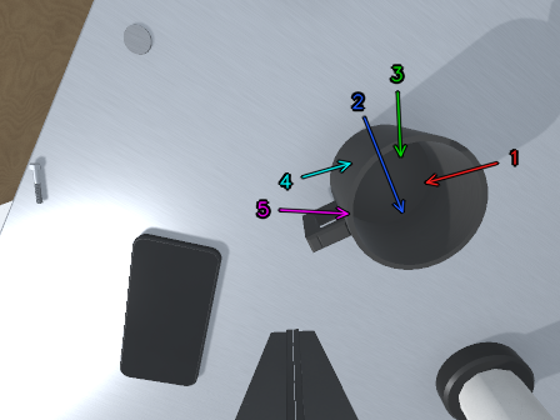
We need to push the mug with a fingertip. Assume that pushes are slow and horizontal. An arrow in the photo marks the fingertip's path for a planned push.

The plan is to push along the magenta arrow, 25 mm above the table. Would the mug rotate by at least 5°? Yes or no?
Yes
